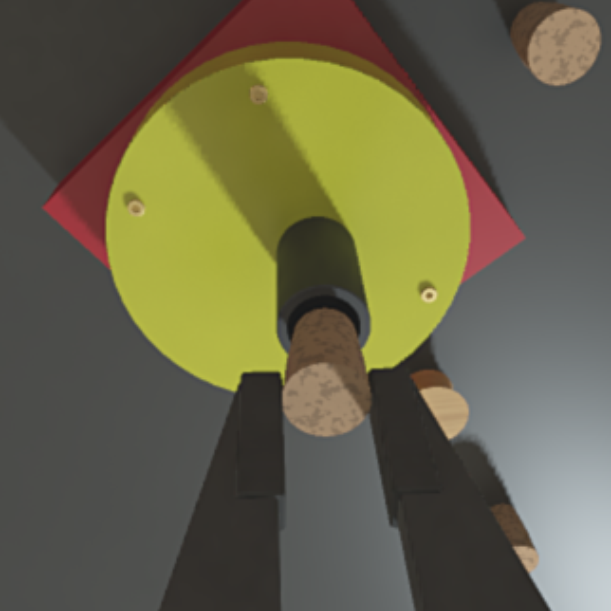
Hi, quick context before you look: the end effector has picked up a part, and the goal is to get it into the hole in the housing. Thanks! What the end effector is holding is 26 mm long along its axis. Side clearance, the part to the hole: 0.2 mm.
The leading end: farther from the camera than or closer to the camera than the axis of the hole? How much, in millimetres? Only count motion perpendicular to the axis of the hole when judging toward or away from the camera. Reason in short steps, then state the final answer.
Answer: Leading end at [324, 335], hole at [323, 328]
Gap along the axis ≈ 3.4 mm
Pushed straight in, it lands at [323, 328]
Its miss has a component of 0.3 px closer to the camera
Scale that way ≈ 3.69 px/mm
Offset = 0.3 / 3.69 = 0.1 mm
Answer: 0.1 mm closer
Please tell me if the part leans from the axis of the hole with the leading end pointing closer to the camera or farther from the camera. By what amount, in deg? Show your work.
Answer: Leading end at [324, 335]
20 mm back along its center line: [325, 384]
If it were straight, that would be at [329, 384]
The difference has a component of 0.5 px closer to the camera
At about 3.94 px/mm, that's 0.5 / 3.94 = 0.1 mm
Its rear end leans asin(0.1 / 20) = 0° that way
Answer: 0 degrees
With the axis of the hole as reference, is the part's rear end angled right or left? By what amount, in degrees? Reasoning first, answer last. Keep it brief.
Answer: Leading end at [324, 335]
20 mm back along its center line: [325, 384]
If it were straight, that would be at [329, 384]
The difference has a component of 3.6 px left
At about 4.79 px/mm, that's 3.6 / 4.79 = 0.8 mm
Its rear end leans asin(0.8 / 20) = 2° that way, so its leading end points right
Answer: 2 degrees left
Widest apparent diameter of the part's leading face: 61 px
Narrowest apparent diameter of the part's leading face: 52 px
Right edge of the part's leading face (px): [355, 332]
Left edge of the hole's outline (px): [286, 332]
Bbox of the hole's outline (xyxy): [286, 295, 360, 359]
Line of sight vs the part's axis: 30 degrees
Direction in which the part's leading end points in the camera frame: [0.04, -0.57, 0.82]
